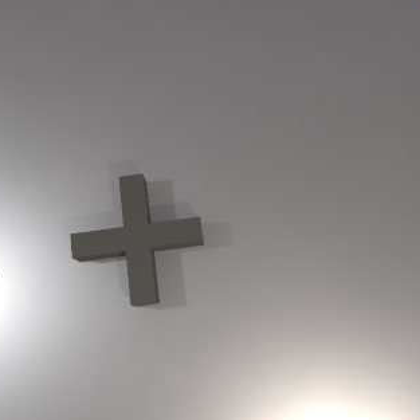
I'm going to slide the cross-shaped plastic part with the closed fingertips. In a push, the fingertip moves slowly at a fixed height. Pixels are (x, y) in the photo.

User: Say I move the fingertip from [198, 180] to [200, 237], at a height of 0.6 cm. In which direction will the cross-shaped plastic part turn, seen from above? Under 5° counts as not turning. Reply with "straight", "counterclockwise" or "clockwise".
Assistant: clockwise
